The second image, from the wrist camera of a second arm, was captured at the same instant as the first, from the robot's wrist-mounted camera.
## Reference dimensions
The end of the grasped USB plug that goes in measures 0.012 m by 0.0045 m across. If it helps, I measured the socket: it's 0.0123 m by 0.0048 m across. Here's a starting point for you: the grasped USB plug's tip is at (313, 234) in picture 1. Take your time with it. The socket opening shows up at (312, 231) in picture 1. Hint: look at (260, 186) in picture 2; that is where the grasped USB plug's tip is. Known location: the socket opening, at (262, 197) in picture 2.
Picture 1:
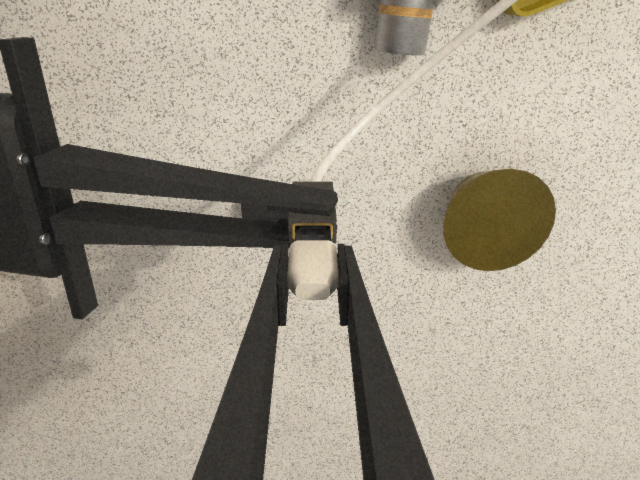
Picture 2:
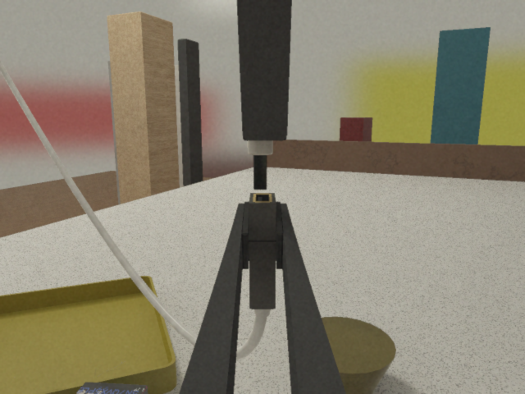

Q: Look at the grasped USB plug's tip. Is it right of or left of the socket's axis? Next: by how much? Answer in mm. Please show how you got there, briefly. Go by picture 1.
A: Leading end at (313, 234), socket at (312, 231)
Gap along the axis ≈ 4.0 mm
Pushed straight in, it lands at (313, 229)
Its miss has a component of 0.5 px right
Scale that way ≈ 2.86 px/mm
Offset = 0.5 / 2.86 = 0.2 mm
Answer: right, 0.2 mm

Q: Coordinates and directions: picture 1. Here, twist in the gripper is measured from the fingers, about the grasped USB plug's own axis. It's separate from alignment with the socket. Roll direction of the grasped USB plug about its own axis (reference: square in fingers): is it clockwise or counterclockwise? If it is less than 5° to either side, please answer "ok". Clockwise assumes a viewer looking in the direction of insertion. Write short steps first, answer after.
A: Across its leading end, its midline runs from (295, 234) to (330, 234)
Square in the fingers, that would run from (295, 234) to (330, 234)
So it's rolled about 0°
Answer: ok

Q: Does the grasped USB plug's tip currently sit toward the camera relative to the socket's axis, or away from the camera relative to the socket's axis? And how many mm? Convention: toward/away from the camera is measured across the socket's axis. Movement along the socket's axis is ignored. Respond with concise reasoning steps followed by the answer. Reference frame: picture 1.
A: Picture 1: leading end at (313, 234), socket at (312, 231)
Picture 2: leading end at (260, 186), socket at (262, 197)
Let g be the gap along the axis, d the offset away from picture 1's camera, and s the offset to the right in picture 1
s ≈ 0.2 mm
In picture 1 it looks 1.0 mm out along the axis: 0.43 g + 0.9 d = 1.0
In picture 2 it looks 3.9 mm out along the axis: 0.98 g + 0.22 s = 3.9
Solving: g = 3.9 mm, d = -0.8 mm
Answer: toward, 0.8 mm
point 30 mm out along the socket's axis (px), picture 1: (312, 276)
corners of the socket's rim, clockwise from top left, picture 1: (294, 225), (330, 225), (330, 237), (295, 238)
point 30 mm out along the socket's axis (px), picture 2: (262, 111)
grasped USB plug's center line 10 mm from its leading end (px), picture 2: (260, 158)
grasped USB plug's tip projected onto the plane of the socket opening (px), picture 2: (260, 197)
